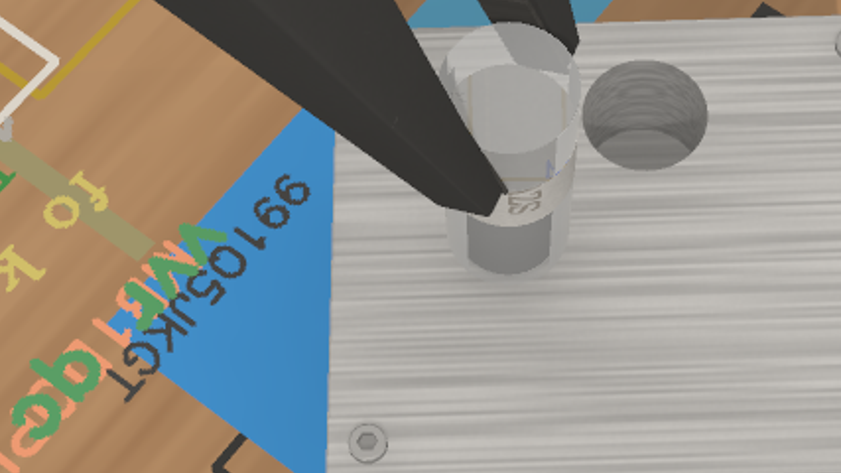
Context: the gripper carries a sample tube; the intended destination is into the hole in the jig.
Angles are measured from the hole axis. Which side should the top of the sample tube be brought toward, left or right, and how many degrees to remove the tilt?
Left, 2.5°

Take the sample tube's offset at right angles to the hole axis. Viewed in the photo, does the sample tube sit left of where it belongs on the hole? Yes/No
Yes

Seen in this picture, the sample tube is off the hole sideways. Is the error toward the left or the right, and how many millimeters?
Toward the left, 19.3 mm

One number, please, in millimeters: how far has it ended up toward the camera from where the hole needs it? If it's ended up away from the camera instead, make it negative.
+18.4 mm

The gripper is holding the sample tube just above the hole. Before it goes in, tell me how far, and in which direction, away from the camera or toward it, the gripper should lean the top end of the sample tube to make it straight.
4.9 degrees, away from the camera
